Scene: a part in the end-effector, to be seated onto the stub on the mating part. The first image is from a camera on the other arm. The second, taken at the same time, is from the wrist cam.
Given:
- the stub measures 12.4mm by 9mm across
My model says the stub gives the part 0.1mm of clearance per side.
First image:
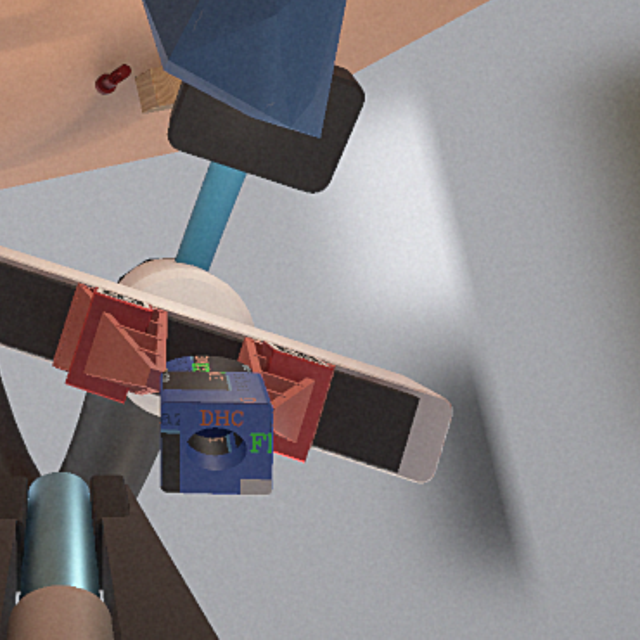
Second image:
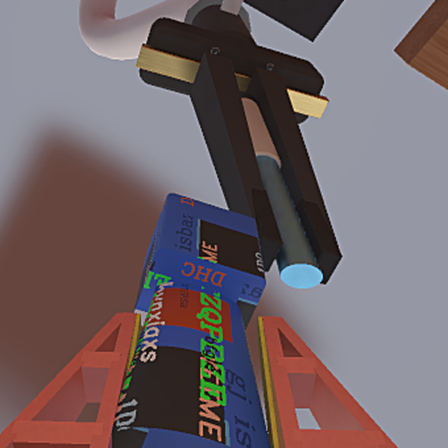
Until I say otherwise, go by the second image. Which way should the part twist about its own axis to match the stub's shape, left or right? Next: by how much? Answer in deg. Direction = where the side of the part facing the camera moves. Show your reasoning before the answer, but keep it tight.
Across its leading end, its midline runs from [156, 223] to [243, 250]
Matched to the stub, that would run from [156, 223] to [243, 250]
So it's rolled about 0°
Answer: 0°

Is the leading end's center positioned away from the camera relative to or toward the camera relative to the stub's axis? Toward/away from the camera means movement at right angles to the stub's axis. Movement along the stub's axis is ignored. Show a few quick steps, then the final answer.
The second image: leading end at [200, 237], stub at [301, 276]
The first image: leading end at [216, 449], stub at [59, 493]
Let g be the gap along the axis, d the offset away from the second image's camera, and s the offset to the right in the second image
s ≈ -24.0 mm
In the second image it looks -14.6 mm out along the axis: 0.78 g + 0.62 d + 0.07 s = -14.6
In the first image it looks 8.1 mm out along the axis: 0.34 g - 0.81 d + 0.49 s = 8.1
Solving: g = 2.2 mm, d = -23.6 mm
Answer: toward

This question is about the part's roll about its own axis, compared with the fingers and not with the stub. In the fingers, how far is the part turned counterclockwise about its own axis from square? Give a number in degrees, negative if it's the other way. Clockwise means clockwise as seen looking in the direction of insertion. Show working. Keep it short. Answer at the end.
Across its leading end, its midline runs from [156, 223] to [243, 250]
Square in the fingers, that would run from [154, 236] to [246, 238]
So it's rolled about 18° clockwise
Answer: -18

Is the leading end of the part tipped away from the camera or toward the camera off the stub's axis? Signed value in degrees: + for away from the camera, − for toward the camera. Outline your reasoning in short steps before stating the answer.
Leading end at [200, 237]
30 mm back along its center line: [196, 345]
If it were straight, that would be at [210, 361]
The difference has a component of 16.3 px toward the camera
At about 3.69 px/mm, that's 16.3 / 3.69 = 4.4 mm
Its rear end leans asin(4.4 / 30) = 8° that way, so its leading end points away from the camera
Answer: 8

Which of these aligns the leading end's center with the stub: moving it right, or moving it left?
right

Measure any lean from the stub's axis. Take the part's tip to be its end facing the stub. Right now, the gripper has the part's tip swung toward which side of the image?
Right
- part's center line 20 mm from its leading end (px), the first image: [210, 413]
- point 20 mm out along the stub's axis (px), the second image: [326, 349]
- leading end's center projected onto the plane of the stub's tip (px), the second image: [199, 230]
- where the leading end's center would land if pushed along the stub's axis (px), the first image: [218, 452]
